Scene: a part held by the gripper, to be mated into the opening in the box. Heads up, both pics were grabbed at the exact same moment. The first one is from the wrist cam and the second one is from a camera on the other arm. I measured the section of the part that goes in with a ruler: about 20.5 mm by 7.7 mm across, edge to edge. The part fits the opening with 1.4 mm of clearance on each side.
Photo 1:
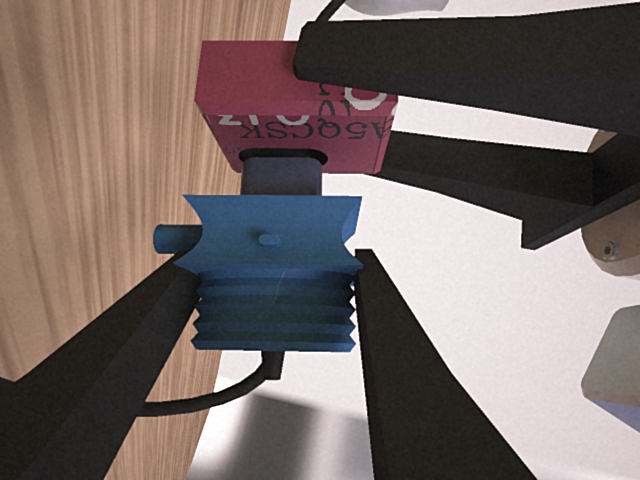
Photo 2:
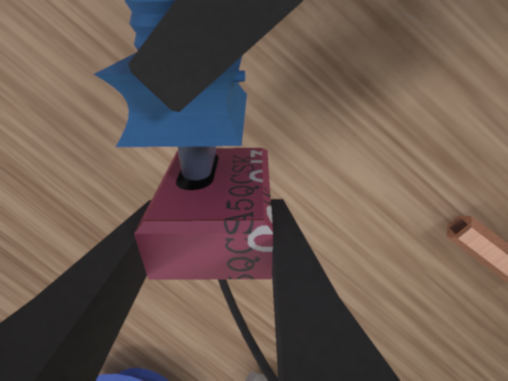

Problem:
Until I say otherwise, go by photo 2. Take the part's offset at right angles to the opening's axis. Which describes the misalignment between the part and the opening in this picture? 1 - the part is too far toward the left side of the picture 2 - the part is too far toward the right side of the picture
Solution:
2
